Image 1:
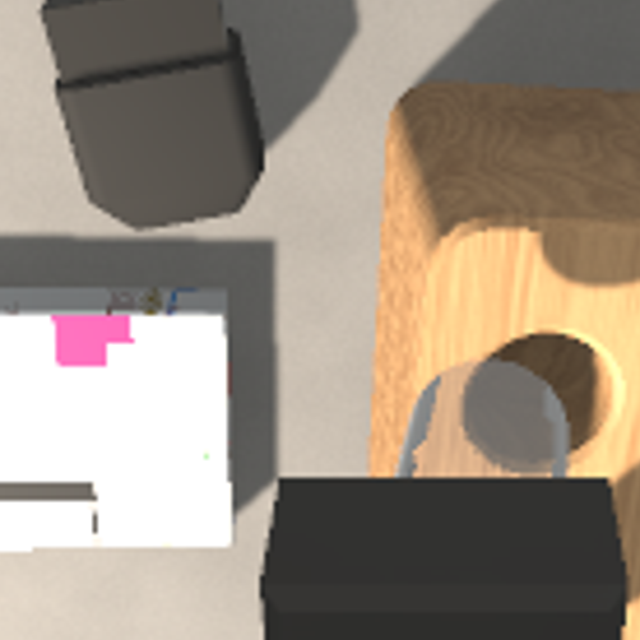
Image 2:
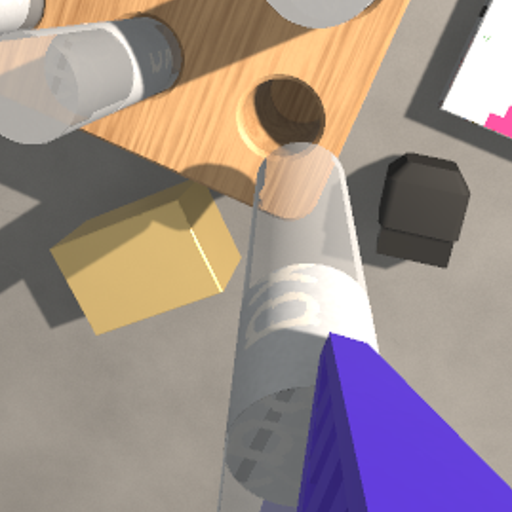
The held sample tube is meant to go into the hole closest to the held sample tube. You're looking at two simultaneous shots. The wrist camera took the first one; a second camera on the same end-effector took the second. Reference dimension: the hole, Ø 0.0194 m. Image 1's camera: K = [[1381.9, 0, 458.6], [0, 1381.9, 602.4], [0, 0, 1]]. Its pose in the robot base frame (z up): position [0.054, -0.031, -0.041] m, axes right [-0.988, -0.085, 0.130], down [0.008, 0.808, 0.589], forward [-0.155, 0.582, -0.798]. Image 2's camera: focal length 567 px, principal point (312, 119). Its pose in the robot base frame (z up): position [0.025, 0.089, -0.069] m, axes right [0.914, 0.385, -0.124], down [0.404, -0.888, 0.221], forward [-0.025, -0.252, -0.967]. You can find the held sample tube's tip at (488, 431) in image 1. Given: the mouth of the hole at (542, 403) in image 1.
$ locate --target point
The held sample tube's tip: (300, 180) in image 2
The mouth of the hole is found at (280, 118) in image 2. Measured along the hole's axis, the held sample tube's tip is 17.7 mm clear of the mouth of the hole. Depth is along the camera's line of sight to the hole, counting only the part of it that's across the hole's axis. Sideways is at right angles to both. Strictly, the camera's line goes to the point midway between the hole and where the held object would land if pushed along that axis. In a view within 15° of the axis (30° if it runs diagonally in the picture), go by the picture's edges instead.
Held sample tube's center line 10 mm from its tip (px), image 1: (483, 467)
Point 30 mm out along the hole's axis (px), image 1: (589, 528)
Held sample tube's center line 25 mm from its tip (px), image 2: (303, 249)
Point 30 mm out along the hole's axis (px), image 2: (252, 153)
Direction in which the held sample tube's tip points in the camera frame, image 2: [-0.04, -0.38, 0.93]
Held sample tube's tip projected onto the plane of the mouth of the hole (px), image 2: (311, 156)
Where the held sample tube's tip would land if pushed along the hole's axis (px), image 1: (468, 363)
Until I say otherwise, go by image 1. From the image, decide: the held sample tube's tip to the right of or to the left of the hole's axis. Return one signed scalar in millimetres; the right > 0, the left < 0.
-7.5
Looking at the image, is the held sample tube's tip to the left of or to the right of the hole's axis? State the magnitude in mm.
7.5 mm left
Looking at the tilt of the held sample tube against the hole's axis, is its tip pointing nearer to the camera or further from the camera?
Further
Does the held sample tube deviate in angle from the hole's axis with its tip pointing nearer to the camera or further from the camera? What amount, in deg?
9 deg further
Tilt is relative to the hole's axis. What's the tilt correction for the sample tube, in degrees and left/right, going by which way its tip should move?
9° left
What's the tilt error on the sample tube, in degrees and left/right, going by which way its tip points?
9° right
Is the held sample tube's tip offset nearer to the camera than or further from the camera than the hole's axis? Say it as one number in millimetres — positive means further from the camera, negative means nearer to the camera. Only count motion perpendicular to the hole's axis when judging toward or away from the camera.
-9.2
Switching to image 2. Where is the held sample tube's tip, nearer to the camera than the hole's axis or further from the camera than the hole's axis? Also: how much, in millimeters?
4.1 mm further
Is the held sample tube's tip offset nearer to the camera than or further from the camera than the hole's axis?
Further
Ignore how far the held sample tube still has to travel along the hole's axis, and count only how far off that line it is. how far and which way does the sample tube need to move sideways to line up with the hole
11.1 mm left
